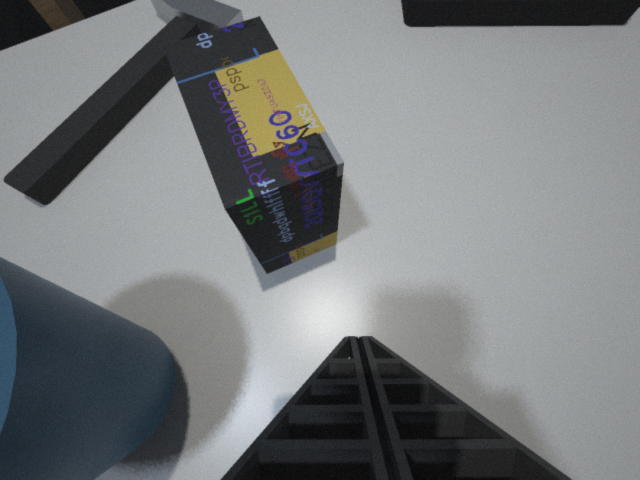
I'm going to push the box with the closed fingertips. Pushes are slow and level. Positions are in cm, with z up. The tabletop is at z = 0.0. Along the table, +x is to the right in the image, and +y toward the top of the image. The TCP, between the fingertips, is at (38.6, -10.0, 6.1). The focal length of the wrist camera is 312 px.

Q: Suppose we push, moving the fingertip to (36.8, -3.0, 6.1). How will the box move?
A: It slides, and turns counterclockwise by about 10° (seen from above).

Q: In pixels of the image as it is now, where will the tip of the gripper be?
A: (303, 156)

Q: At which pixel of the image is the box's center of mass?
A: (263, 161)

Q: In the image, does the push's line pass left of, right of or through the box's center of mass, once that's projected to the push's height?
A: Right of it
